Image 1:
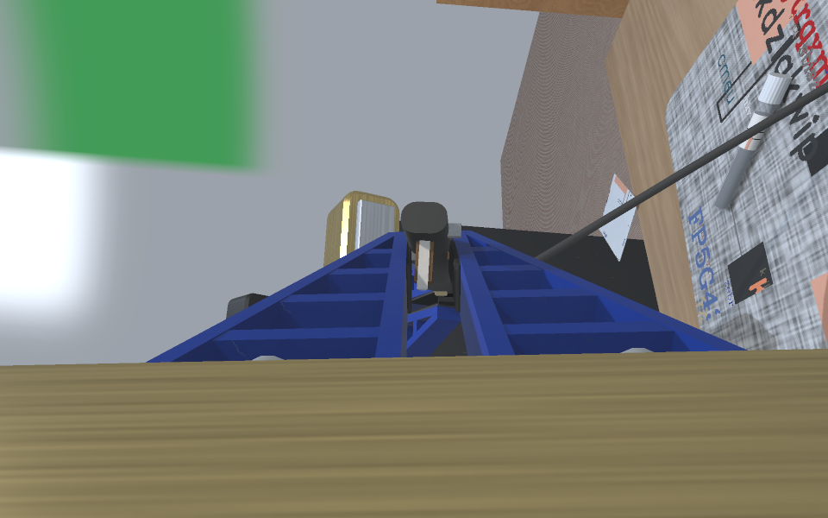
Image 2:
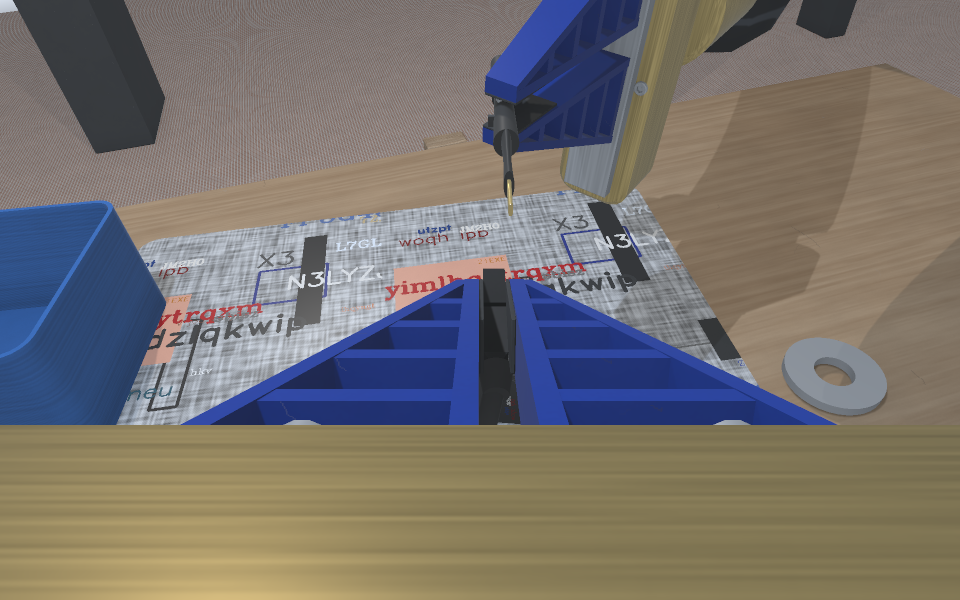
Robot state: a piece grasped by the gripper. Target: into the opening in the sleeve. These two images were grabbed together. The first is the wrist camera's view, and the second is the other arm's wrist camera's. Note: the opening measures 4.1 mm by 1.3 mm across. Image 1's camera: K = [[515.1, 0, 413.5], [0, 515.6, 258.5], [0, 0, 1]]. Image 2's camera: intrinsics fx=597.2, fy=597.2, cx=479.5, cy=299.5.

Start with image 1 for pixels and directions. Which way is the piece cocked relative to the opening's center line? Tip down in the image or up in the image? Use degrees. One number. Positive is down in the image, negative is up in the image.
0.8

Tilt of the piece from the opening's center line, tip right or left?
right

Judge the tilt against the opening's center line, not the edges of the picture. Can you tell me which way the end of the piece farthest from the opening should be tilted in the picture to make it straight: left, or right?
Right

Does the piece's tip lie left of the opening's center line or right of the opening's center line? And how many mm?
left, 3.8 mm

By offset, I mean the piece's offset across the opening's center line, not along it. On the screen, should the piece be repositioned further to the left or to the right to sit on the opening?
It should be repositioned further to the right.

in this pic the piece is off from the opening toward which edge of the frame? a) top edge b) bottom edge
b

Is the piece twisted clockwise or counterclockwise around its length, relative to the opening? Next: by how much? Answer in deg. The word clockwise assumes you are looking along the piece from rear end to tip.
clockwise, 2.0°

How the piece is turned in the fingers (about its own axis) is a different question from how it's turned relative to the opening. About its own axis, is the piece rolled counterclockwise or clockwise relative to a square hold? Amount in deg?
clockwise, 4.6°
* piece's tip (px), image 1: [441, 294]
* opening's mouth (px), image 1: [449, 295]
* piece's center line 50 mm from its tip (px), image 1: [429, 241]
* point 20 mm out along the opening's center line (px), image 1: [453, 281]
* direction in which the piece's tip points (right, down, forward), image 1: [0.10, 0.30, 0.95]
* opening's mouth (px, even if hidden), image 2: [493, 281]
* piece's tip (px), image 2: [510, 210]
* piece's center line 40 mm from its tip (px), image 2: [504, 113]
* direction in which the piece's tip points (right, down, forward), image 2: [0.01, 0.77, -0.64]
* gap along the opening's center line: 20.4 mm
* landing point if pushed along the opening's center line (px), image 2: [514, 268]
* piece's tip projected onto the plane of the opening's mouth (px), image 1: [438, 307]

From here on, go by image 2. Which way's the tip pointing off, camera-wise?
Away from the camera.

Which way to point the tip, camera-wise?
Toward the camera.

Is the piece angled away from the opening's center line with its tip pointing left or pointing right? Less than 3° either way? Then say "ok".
ok

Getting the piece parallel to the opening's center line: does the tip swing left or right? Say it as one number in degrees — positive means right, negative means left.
-0.3

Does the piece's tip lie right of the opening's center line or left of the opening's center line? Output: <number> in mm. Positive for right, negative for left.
4.5

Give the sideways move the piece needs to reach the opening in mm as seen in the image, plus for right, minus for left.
-4.5 mm
